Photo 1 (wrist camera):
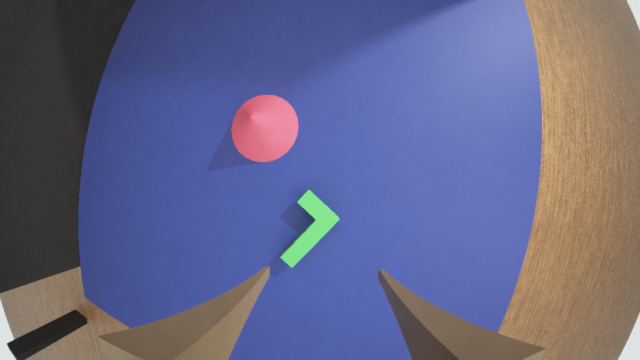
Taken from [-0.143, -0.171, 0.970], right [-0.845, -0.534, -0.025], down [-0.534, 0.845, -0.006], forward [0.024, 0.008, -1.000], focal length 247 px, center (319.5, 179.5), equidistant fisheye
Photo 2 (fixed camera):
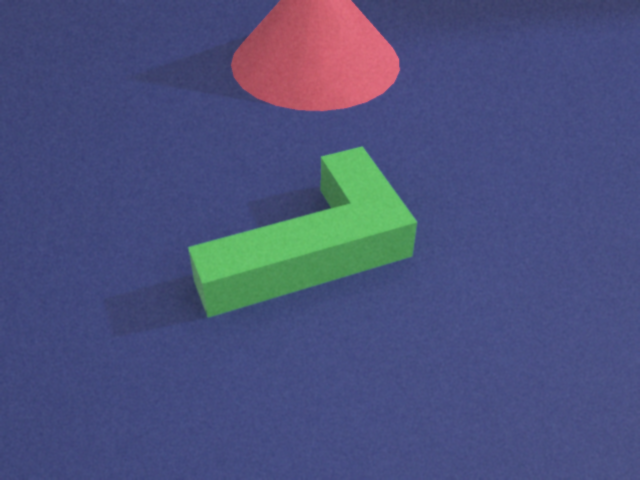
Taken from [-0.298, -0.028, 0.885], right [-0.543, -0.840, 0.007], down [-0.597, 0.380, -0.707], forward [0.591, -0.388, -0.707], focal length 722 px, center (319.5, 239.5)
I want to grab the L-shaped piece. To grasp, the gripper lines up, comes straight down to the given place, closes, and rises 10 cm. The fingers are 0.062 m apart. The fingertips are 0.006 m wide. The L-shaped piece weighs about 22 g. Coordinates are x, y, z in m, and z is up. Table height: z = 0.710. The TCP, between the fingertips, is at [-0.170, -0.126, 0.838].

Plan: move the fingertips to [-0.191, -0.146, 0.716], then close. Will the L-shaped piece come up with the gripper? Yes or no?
No

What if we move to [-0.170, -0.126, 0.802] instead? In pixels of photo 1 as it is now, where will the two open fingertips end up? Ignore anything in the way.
[280, 253] and [368, 255]

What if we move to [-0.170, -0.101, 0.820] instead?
[257, 290] and [350, 294]

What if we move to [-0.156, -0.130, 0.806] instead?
[265, 240] and [356, 243]

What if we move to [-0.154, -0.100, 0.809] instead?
[242, 272] and [329, 278]

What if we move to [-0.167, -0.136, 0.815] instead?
[280, 244] and [375, 246]

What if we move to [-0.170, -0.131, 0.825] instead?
[277, 258] and [377, 260]

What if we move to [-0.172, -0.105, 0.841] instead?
[254, 300] and [360, 304]

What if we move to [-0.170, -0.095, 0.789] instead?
[264, 279] and [342, 282]
